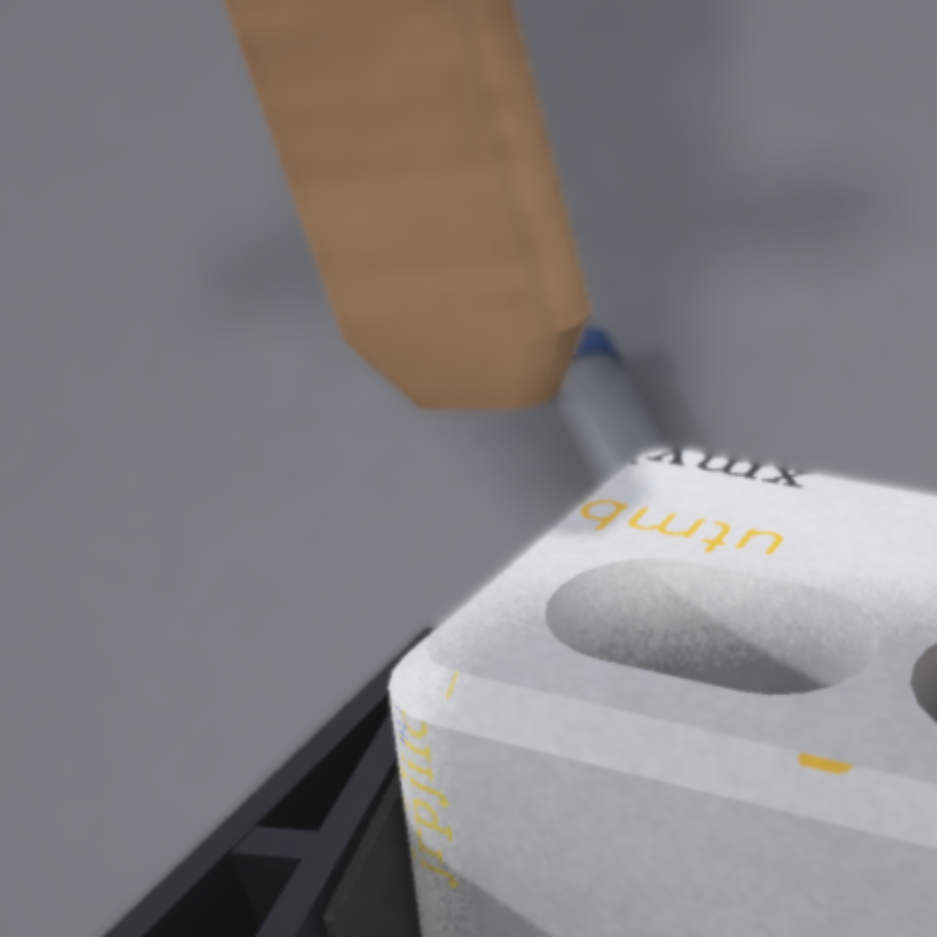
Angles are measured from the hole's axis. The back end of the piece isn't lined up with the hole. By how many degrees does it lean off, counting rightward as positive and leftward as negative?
-12°
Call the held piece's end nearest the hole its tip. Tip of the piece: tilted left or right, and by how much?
Right by 12°
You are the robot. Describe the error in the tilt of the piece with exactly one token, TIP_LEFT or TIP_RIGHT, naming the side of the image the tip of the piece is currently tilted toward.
TIP_RIGHT
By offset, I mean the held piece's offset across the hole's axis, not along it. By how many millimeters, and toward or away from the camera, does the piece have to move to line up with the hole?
4.5 mm away from the camera.
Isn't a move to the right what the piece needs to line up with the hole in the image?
Yes
